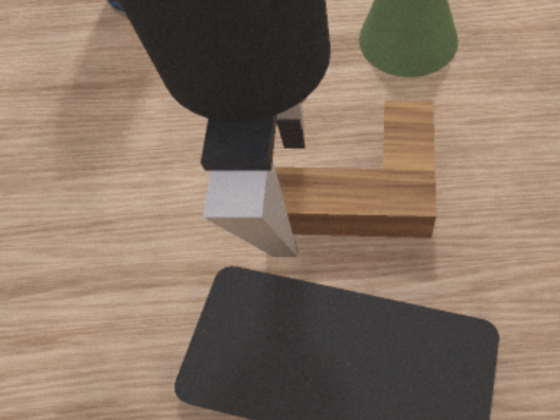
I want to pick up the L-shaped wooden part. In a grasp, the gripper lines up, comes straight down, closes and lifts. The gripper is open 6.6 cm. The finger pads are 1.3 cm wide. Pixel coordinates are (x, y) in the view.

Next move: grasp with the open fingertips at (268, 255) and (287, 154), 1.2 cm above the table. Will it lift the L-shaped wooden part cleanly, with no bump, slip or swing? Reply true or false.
true
